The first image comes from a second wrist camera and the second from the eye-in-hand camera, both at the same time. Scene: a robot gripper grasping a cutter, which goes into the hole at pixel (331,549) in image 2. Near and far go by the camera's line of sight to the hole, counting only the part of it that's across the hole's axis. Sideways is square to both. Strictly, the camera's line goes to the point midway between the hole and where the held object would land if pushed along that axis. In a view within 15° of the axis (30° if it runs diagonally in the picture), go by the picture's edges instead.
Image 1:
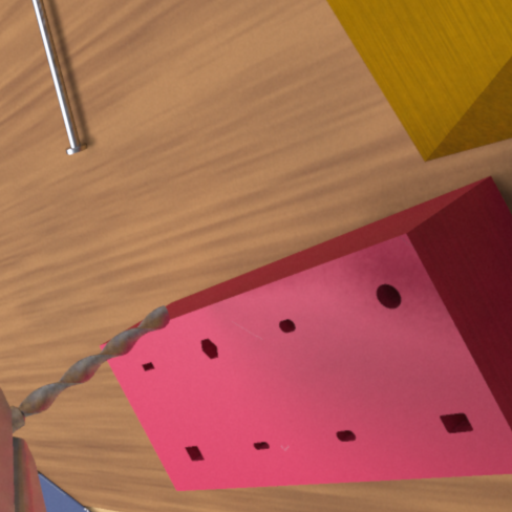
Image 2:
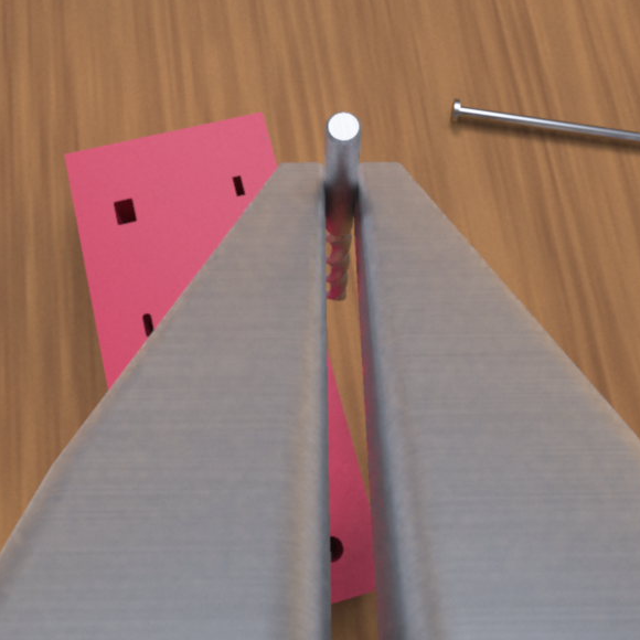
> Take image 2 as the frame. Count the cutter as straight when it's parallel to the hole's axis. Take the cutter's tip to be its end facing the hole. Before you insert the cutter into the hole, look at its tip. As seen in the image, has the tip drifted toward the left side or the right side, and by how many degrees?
The right side, 3 degrees
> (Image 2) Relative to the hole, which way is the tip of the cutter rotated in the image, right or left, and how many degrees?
Right, 3 degrees
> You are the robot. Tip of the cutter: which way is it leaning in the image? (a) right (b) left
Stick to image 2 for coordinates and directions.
a
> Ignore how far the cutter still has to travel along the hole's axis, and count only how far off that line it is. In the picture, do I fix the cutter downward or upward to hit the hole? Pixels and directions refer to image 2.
Fix it downward in the picture.
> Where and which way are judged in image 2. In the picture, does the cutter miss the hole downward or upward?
It misses upward in the picture.
